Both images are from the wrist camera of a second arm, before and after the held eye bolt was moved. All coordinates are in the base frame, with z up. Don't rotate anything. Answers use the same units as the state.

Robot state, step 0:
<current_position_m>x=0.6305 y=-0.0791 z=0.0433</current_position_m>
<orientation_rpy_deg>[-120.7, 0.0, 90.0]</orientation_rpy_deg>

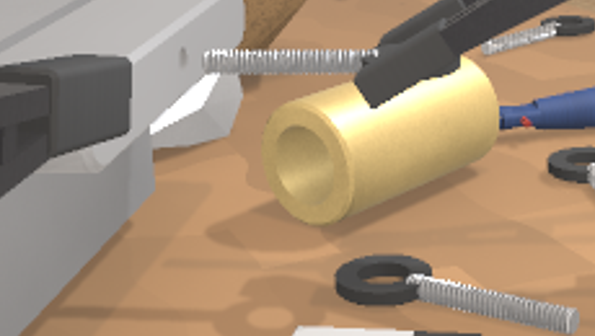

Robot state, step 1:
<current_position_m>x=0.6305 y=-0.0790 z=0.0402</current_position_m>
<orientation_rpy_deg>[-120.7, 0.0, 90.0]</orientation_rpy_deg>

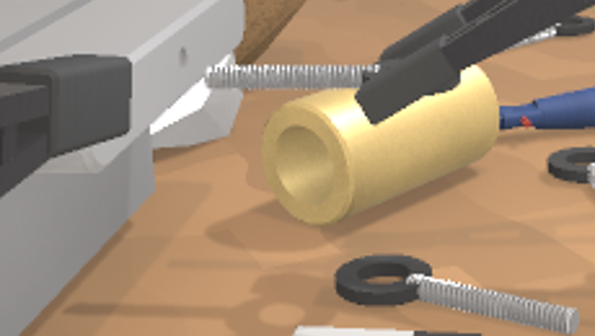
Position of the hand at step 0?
x=0.6305 y=-0.0791 z=0.0433

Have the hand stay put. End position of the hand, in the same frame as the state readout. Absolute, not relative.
x=0.6305 y=-0.0790 z=0.0402
